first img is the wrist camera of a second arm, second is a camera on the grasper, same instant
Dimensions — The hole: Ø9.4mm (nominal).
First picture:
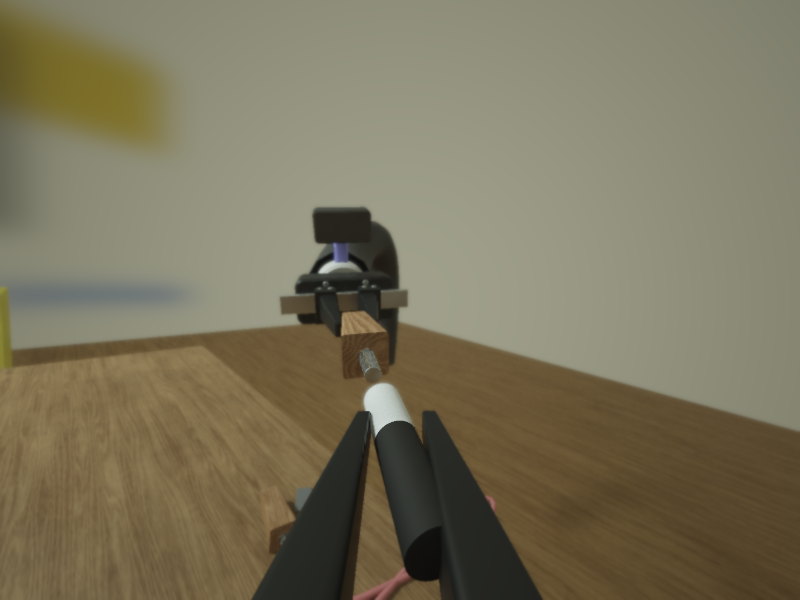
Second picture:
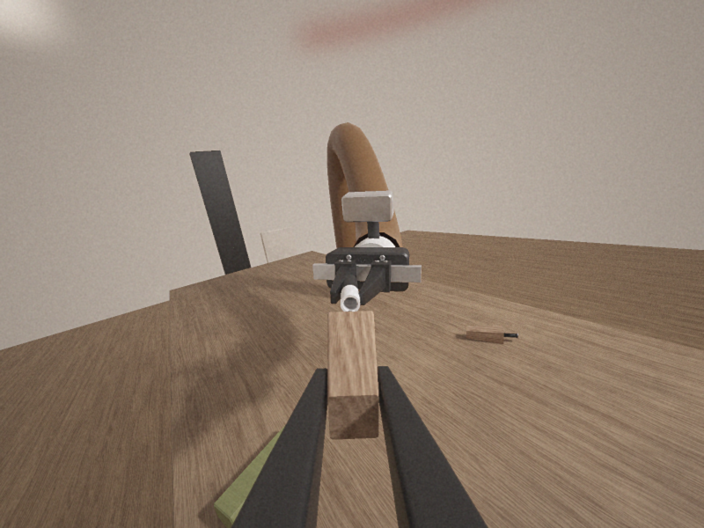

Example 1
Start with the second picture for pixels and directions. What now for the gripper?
It's lined up and straight, so slide it straight in.
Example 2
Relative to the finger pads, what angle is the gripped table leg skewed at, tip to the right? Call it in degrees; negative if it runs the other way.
0.0
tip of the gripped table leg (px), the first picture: (373, 375)
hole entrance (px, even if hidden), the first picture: (381, 399)
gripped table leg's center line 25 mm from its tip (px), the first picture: (365, 353)
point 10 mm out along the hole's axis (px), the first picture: (377, 386)
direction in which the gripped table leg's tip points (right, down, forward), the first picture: [0.24, 0.21, -0.95]
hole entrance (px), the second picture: (350, 304)
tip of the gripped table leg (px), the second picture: (350, 316)
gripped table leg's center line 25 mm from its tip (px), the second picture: (351, 335)
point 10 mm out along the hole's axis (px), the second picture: (350, 309)
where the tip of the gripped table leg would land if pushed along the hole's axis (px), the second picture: (350, 304)
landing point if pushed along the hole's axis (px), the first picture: (381, 399)
